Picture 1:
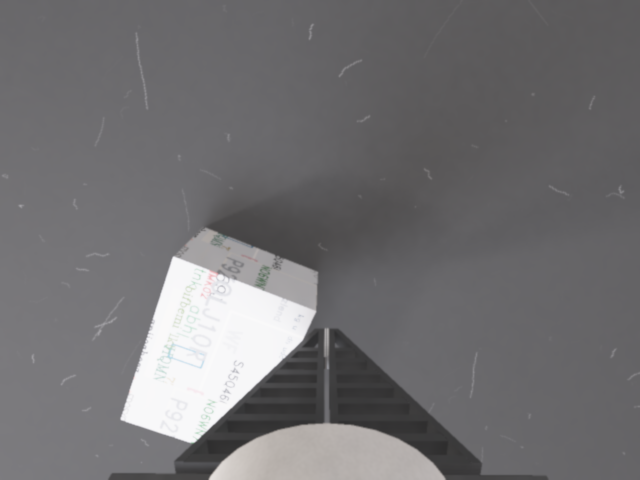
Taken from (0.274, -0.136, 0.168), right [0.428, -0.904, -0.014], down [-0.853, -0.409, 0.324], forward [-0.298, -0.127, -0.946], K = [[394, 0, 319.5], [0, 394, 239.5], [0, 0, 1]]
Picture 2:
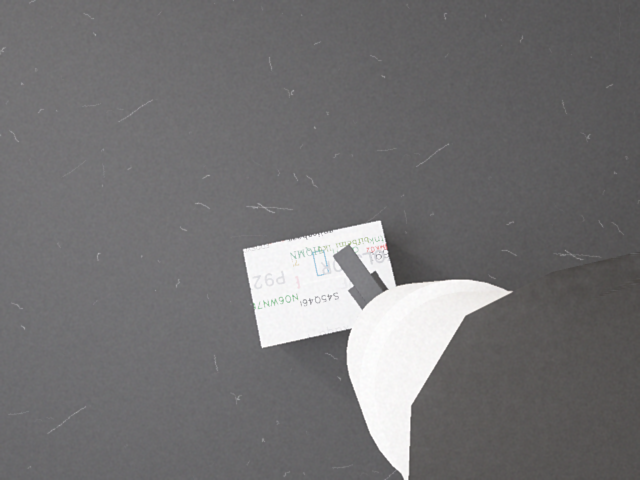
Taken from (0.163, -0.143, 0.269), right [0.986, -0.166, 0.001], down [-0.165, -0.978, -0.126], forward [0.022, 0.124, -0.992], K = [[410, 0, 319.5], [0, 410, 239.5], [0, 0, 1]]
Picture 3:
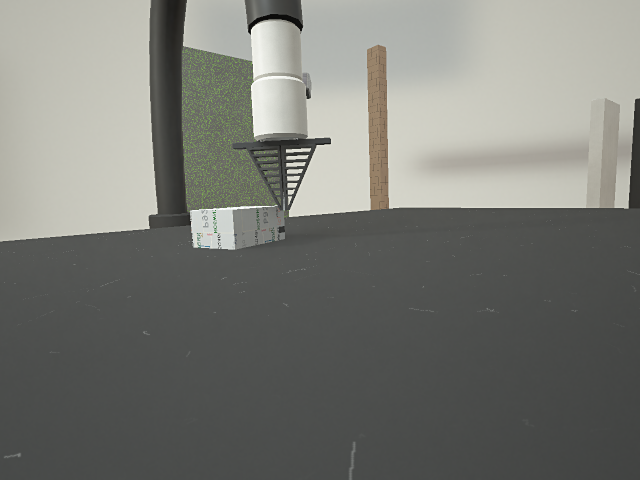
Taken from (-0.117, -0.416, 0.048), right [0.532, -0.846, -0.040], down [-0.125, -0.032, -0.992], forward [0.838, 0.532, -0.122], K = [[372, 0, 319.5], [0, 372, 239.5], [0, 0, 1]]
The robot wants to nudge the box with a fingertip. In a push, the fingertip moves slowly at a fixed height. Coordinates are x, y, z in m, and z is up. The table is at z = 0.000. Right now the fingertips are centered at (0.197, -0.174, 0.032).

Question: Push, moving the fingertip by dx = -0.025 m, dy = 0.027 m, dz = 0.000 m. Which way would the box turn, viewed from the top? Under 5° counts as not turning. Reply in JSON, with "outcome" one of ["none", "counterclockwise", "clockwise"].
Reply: {"outcome": "counterclockwise"}

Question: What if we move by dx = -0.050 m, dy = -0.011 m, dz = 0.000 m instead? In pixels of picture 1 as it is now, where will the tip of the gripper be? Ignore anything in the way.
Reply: (298, 432)

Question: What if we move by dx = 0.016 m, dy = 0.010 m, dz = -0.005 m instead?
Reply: (321, 287)
